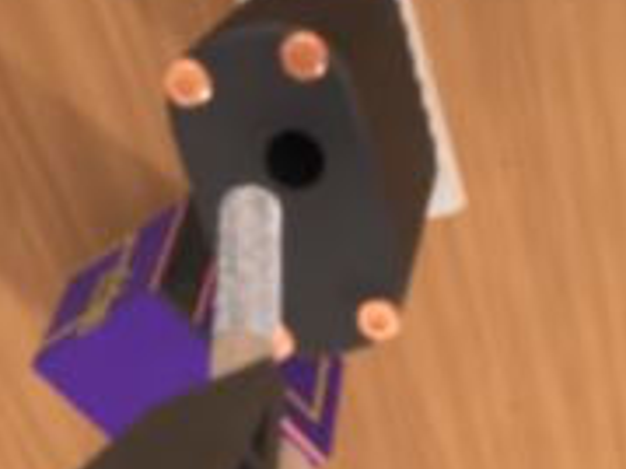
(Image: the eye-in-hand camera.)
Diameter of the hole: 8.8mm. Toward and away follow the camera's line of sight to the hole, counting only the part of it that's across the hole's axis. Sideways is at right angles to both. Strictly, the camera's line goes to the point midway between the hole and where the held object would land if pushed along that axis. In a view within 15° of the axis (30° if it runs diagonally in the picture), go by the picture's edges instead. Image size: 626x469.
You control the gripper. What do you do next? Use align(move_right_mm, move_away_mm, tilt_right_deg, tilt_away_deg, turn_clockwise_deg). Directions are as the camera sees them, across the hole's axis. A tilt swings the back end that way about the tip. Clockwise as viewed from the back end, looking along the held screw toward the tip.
align(1.7, -4.5, -17, -11, 0)
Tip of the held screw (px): [250, 208]
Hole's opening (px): [294, 160]
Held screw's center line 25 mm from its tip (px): [246, 335]
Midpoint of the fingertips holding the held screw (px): [258, 460]
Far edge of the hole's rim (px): [279, 185]
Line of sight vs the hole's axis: 20°
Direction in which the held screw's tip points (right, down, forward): [-0.10, -0.71, 0.70]
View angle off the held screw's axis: 37°
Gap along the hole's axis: 13 mm
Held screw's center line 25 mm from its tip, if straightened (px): [206, 278]
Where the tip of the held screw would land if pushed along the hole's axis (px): [268, 179]
